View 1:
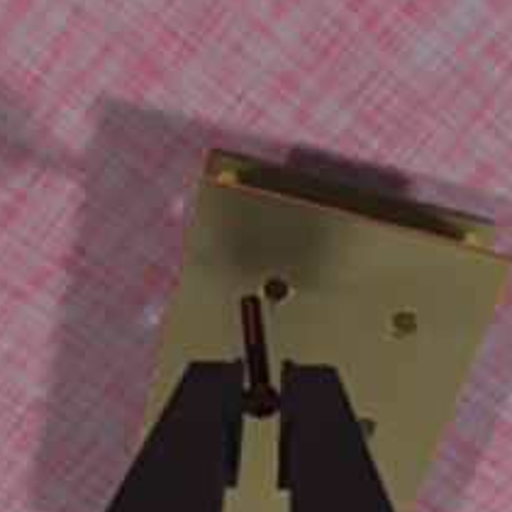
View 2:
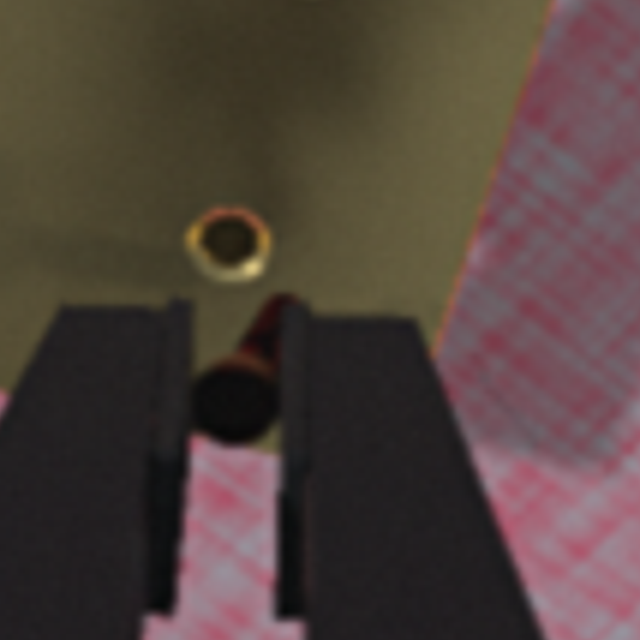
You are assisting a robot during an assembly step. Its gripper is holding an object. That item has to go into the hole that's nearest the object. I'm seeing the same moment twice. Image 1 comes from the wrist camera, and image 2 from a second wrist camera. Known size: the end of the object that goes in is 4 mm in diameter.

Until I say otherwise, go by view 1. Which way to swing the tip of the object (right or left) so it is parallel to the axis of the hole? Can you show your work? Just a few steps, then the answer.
Tip at (250, 301)
20 mm back along its center line: (259, 378)
If it were straight, that would be at (244, 354)
The difference has a component of 16.1 px right
At about 5.86 px/mm, that's 16.1 / 5.86 = 2.7 mm
Its tail end leans asin(2.7 / 20) = 8° that way, so its tip points left
=> right
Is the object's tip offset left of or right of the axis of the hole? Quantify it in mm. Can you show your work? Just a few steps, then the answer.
Tip at (250, 301), hole at (276, 292)
Gap along the axis ≈ 8.2 mm
Pushed straight in, it lands at (252, 283)
Its miss has a component of 24.7 px left
Scale that way ≈ 5.08 px/mm
Offset = 24.7 / 5.08 = 4.9 mm
=> 4.9 mm left
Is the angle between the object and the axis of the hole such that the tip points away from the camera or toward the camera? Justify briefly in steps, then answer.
If it were straight, the object would be seen about 27° from end-on
It's seen about 42° from end-on
Its tail end leans 42 - 27 = 15° away from the camera, so its tip points toward the camera
=> toward
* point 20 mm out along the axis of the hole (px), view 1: (273, 341)
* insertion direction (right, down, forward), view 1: [0.00, -0.45, 0.89]
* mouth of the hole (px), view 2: (229, 245)
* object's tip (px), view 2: (284, 314)
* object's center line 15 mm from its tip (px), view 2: (257, 362)
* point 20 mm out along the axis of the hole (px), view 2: (219, 367)
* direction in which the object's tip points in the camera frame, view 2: [0.12, -0.18, 0.98]
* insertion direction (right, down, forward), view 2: [0.00, -0.43, 0.90]
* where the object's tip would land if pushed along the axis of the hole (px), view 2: (286, 267)
